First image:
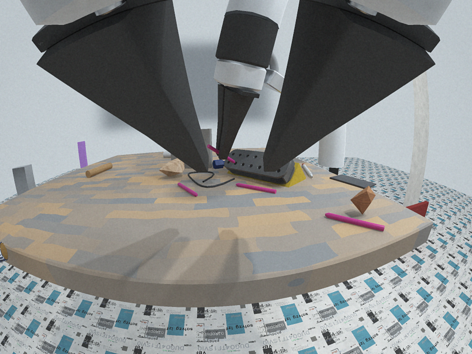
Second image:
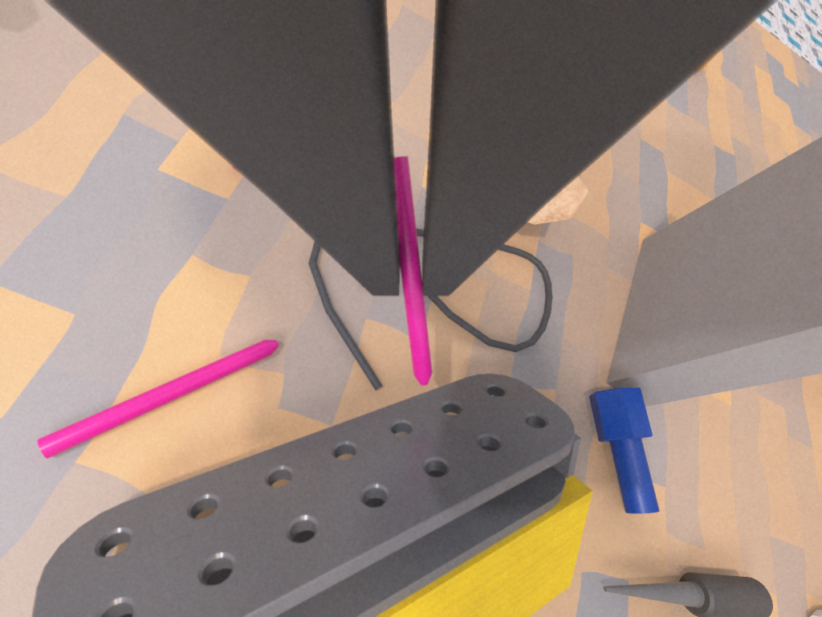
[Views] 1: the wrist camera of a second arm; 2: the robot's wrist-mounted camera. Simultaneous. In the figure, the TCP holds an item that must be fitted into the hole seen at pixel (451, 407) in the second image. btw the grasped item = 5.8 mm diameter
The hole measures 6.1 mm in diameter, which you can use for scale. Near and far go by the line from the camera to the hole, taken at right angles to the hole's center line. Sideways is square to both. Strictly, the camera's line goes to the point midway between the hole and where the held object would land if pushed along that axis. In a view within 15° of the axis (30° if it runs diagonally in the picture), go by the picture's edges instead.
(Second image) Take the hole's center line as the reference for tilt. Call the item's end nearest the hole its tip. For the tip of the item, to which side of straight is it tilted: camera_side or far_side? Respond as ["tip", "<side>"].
["tip", "camera_side"]
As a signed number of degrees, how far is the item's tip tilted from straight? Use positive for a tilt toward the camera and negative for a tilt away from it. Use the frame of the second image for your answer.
+9°
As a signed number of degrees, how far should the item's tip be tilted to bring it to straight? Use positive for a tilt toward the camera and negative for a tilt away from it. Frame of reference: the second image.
-9°
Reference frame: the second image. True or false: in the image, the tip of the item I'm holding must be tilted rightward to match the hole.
False
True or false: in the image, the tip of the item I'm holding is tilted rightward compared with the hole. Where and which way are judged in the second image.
True
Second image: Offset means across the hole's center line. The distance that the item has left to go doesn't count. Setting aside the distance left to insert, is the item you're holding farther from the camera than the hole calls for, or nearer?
Nearer
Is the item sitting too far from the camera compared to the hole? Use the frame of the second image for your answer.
No
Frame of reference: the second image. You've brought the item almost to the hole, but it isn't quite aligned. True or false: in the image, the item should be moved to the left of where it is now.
False
